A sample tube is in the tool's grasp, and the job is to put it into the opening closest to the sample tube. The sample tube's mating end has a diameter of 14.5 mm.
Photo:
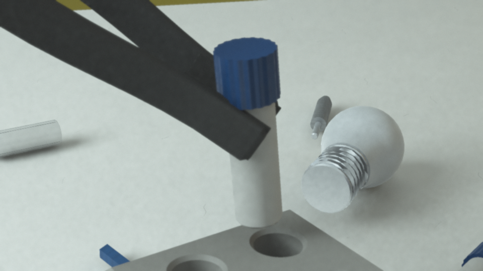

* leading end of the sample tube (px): (259, 217)
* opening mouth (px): (278, 242)
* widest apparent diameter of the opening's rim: 50 px
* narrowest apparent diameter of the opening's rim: 25 px
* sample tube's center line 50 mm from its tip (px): (246, 65)
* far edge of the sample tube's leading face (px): (259, 206)
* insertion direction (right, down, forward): [-0.02, 0.92, 0.40]
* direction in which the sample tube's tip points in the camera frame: [0.08, 0.90, 0.44]
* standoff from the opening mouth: 8 mm
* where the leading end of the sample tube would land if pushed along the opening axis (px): (258, 238)
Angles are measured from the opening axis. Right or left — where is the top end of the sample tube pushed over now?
It is pushed over to the left.
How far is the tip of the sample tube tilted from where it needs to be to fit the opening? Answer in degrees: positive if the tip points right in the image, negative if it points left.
+6°
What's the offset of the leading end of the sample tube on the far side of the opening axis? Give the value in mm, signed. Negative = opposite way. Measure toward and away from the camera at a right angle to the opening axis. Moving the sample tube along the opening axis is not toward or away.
1
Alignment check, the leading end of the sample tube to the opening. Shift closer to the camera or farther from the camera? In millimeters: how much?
closer, 1 mm
